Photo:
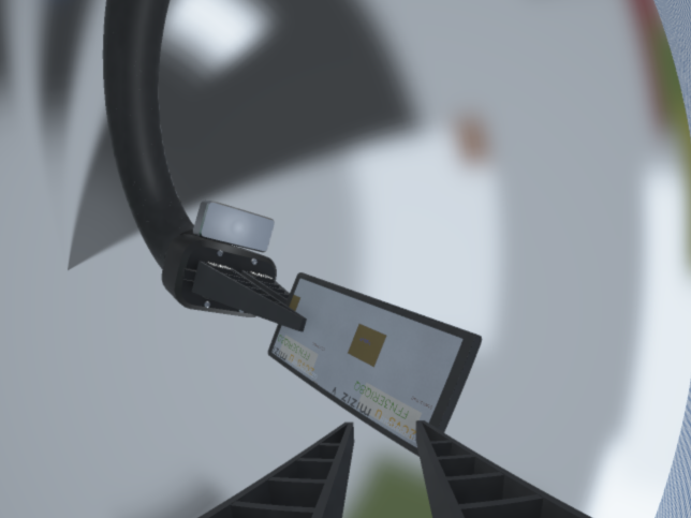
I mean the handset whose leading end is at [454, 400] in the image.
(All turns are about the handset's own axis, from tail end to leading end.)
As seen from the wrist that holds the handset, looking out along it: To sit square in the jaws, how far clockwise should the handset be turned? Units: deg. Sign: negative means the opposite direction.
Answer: 7.7
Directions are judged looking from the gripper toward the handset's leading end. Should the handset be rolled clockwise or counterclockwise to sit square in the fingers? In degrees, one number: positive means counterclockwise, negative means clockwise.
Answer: -7.7
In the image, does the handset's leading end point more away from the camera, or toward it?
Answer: toward
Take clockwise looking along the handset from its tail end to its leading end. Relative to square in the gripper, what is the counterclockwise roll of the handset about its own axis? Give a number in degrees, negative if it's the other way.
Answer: 7.7
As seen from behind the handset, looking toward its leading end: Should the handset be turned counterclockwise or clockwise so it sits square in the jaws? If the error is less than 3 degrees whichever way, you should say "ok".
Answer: clockwise
